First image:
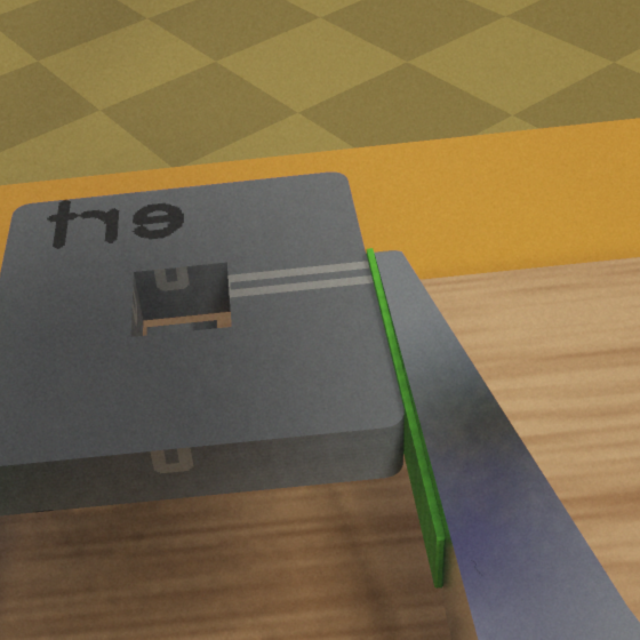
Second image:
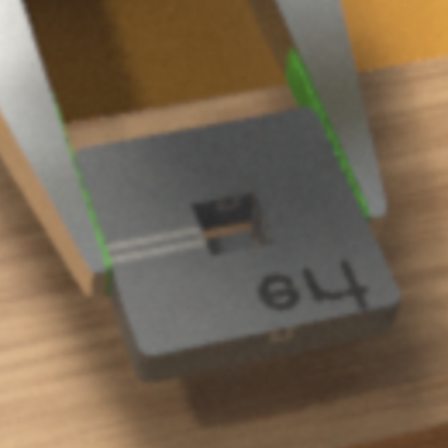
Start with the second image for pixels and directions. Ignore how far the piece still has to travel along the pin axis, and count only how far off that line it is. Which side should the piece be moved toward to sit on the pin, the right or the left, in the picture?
right

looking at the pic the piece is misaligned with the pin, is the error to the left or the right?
to the left
